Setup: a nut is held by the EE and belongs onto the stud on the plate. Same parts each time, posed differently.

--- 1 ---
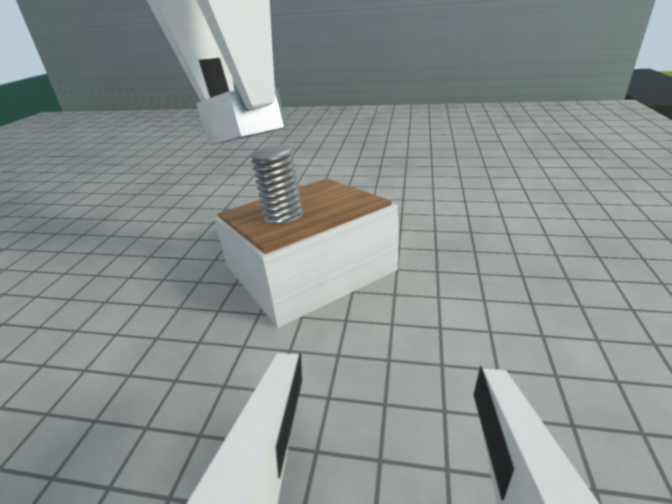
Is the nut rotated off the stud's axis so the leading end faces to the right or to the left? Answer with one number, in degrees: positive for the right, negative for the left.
+4

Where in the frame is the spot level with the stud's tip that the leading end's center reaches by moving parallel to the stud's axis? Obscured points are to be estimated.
(254, 155)

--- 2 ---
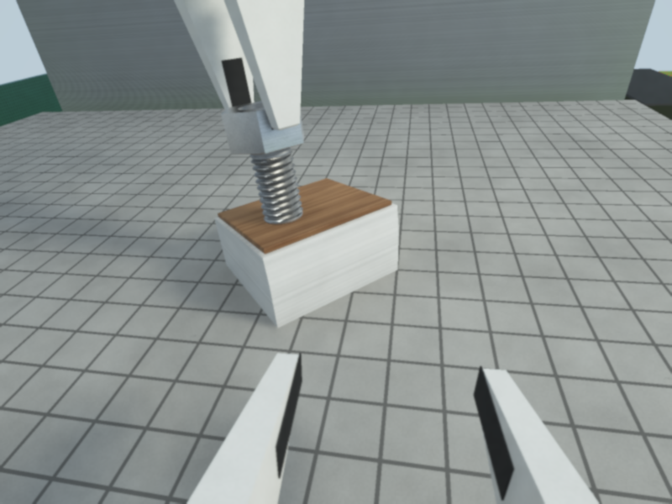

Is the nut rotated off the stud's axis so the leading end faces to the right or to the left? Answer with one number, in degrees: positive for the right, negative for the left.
0

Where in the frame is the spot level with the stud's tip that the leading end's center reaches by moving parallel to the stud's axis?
(270, 150)

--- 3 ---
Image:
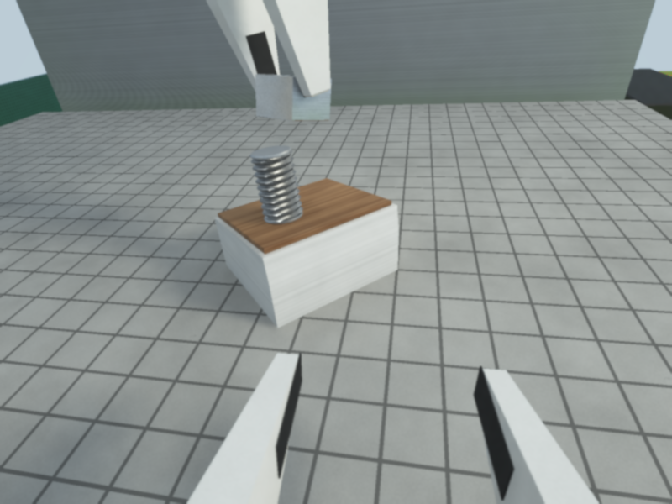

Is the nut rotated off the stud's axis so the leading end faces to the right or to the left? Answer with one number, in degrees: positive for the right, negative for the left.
-11

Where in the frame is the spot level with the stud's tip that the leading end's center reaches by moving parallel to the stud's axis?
(298, 143)

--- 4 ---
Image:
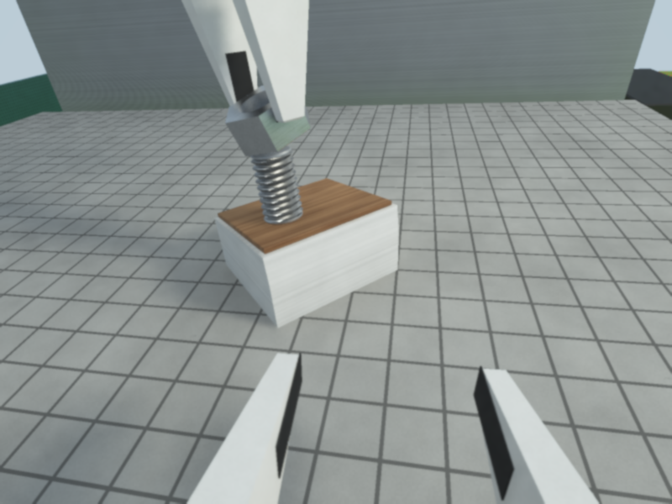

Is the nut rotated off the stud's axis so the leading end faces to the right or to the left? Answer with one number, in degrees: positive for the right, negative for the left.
+17

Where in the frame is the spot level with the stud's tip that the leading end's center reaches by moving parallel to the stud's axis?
(280, 147)

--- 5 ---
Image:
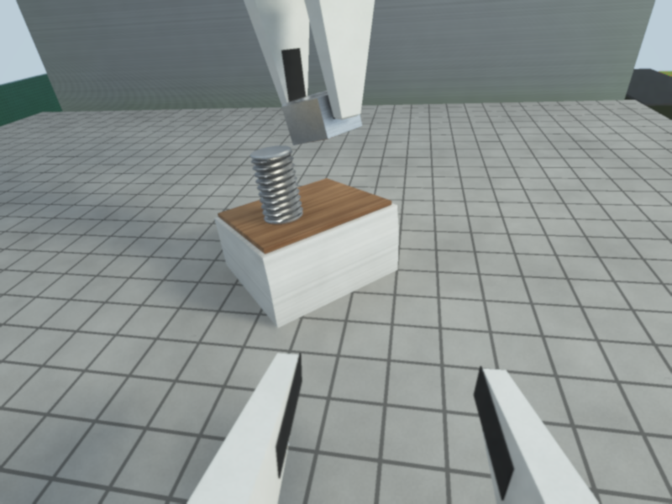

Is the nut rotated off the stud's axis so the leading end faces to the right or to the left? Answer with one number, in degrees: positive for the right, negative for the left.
+7

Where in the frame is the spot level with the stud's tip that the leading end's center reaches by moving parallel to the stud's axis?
(327, 139)

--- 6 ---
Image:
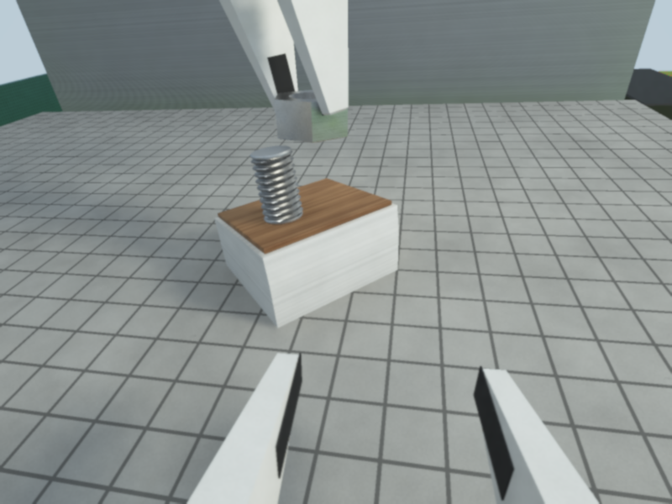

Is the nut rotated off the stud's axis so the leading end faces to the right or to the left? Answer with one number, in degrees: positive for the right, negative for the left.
-6

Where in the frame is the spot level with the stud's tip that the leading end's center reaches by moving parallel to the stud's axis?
(313, 139)

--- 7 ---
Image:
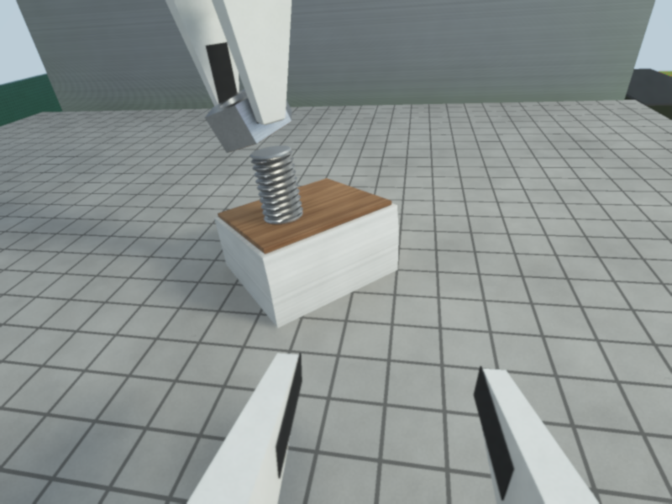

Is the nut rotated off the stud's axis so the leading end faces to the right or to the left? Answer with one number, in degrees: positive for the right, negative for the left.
+18

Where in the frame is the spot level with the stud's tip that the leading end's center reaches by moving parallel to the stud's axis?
(264, 150)
